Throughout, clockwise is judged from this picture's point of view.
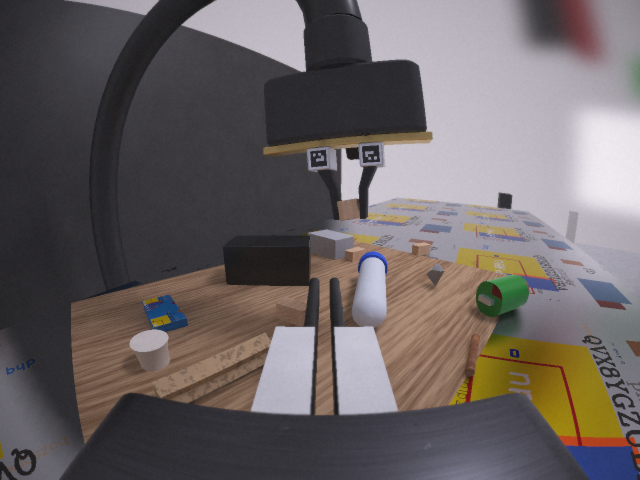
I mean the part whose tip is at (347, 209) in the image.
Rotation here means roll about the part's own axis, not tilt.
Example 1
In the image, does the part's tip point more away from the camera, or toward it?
toward
